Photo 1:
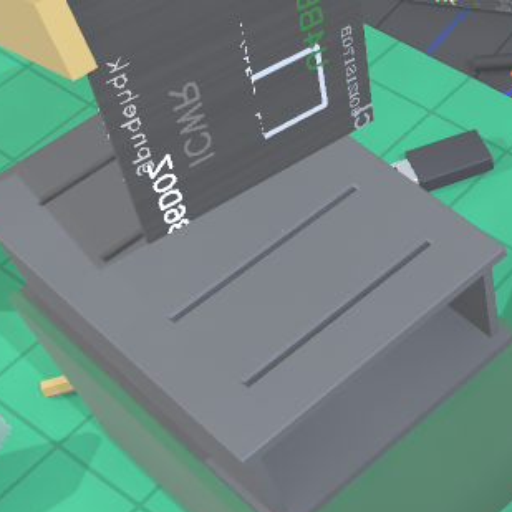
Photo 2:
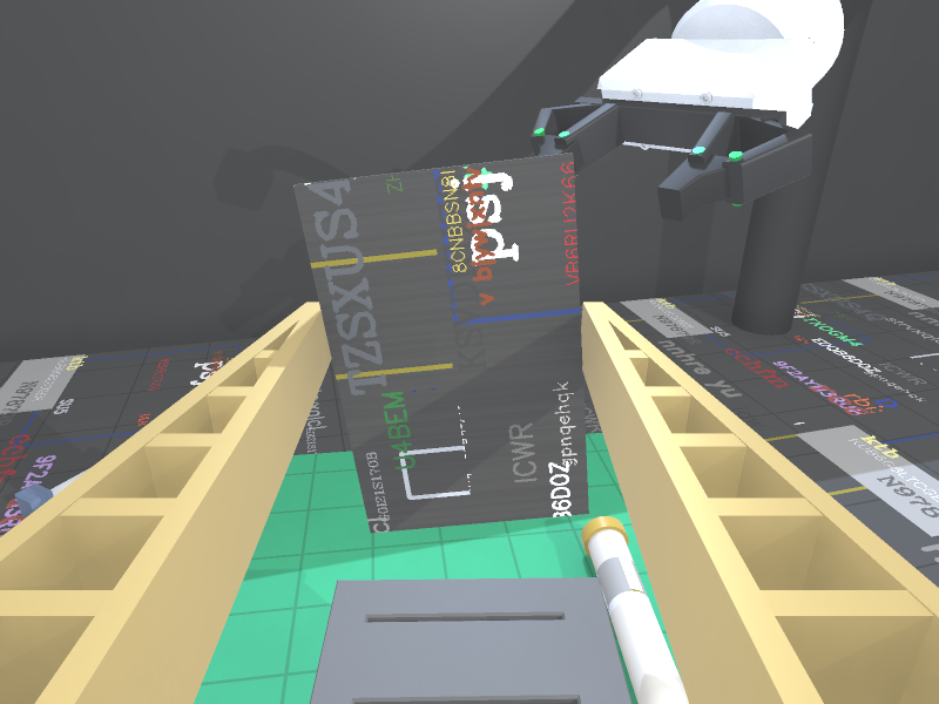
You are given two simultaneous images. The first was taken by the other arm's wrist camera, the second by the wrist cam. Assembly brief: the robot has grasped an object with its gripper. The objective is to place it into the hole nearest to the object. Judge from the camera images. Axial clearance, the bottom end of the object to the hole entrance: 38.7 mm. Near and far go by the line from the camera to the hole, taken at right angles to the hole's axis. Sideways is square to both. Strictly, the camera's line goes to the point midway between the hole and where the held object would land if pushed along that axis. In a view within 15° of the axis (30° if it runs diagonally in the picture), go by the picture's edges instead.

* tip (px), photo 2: (479, 522)
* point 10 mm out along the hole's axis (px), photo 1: (332, 280)
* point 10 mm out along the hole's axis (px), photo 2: (465, 590)
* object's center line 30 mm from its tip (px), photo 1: (237, 43)
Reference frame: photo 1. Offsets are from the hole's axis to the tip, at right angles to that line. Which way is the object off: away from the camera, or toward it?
away
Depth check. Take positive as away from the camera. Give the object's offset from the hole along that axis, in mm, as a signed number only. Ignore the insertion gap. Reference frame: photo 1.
+4.5
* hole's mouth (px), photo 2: (465, 617)
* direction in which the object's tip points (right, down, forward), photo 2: [0.11, 0.90, 0.42]
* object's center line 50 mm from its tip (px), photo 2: (454, 339)
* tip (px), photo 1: (266, 178)
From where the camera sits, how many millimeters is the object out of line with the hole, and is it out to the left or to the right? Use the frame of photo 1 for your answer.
6.2 mm, to the left
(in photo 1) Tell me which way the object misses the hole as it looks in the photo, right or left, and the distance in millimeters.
Left, 6.2 millimeters
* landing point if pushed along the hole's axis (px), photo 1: (309, 301)
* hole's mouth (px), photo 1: (341, 308)
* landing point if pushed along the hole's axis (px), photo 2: (478, 636)
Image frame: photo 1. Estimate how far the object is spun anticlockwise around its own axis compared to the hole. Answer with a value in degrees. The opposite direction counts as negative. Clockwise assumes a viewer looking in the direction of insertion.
-1
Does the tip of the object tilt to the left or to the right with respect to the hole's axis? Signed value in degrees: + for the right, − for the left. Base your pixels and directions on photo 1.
-6
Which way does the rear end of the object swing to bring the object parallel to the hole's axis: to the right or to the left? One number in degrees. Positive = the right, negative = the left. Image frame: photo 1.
-6
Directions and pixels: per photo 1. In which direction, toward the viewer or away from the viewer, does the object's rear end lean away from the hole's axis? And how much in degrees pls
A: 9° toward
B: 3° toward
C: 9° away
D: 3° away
D
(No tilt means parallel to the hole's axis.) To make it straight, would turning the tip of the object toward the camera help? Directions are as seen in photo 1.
No
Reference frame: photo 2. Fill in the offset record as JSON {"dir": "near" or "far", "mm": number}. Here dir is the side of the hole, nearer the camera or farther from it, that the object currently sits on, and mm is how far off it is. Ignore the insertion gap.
{"dir": "near", "mm": 6.8}
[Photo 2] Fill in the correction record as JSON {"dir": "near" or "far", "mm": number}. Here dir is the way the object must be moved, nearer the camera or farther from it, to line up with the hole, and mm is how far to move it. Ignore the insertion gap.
{"dir": "far", "mm": 6.8}
